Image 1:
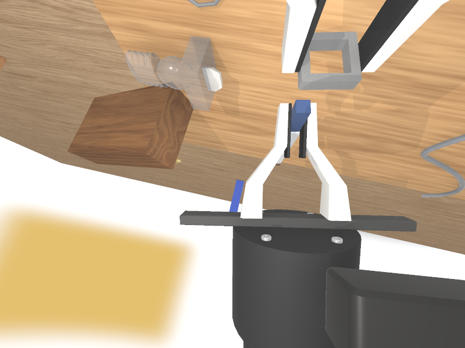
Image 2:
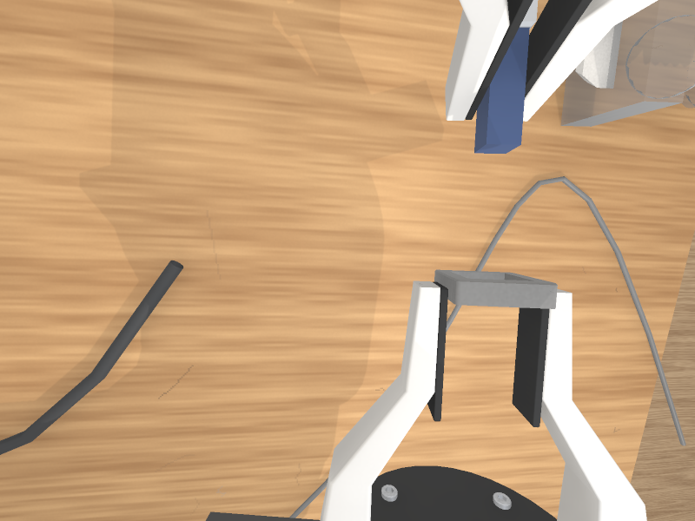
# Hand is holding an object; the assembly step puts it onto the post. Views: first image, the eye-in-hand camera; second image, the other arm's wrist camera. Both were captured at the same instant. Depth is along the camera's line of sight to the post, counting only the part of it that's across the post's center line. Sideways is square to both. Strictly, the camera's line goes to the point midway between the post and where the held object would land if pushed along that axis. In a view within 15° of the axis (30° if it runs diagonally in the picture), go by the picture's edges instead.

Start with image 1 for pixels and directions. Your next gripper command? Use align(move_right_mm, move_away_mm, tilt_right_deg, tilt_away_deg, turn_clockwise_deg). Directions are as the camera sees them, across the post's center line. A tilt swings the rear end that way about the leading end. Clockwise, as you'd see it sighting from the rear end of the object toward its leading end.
align(0.0, 0.0, 0, 0, 0)
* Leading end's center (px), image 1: [324, 66]
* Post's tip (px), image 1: [303, 106]
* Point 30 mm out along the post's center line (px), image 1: [327, 60]
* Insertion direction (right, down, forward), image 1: [0.06, 0.21, 0.98]
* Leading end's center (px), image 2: [487, 275]
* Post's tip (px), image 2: [496, 149]
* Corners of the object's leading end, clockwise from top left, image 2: [434, 269], [511, 272], [560, 283], [456, 279]
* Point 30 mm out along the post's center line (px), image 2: [487, 287]
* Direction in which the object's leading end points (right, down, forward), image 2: [0.03, -1.00, -0.08]
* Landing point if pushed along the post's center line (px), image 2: [496, 149]
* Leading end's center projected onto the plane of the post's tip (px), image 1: [303, 106]
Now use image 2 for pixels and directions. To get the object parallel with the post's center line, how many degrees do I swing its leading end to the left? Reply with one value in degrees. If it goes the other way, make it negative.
0
